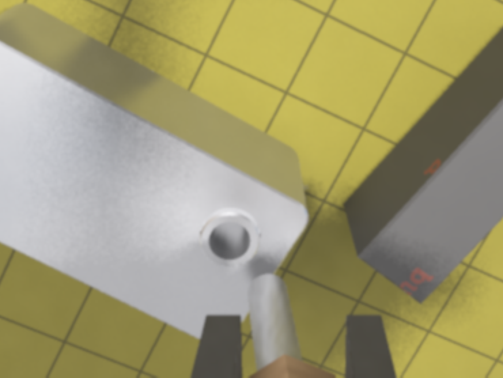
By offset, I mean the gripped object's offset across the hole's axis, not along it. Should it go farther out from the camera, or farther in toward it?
Farther in toward the camera, 10 mm.
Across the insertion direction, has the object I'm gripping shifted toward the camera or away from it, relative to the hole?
It has shifted away from the camera.
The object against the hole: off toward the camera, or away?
away
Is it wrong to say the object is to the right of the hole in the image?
No
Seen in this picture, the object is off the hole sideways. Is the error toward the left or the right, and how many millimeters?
Toward the right, 7 mm
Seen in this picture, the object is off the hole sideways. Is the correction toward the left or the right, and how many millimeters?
Toward the left, 7 mm
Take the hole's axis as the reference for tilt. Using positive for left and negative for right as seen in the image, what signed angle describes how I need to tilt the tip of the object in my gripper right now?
-4°
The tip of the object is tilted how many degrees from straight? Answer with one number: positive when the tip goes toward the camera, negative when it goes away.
-2°
